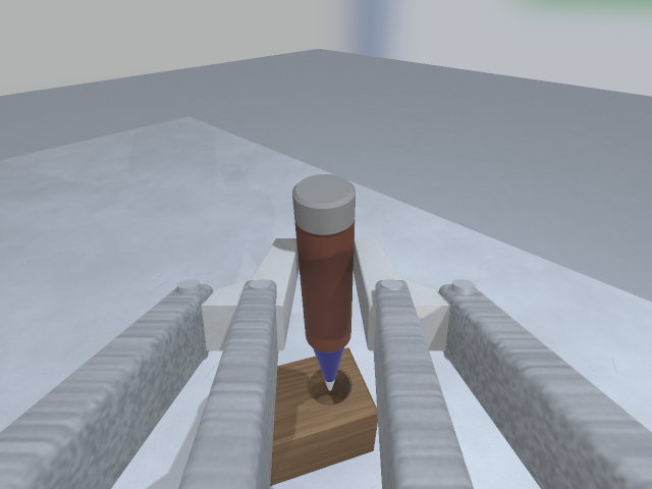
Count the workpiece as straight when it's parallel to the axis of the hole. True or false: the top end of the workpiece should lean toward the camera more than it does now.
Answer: False
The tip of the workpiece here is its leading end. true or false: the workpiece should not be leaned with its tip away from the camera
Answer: true
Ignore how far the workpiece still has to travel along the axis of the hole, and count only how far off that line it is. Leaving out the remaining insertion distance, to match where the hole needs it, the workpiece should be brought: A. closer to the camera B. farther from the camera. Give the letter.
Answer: B
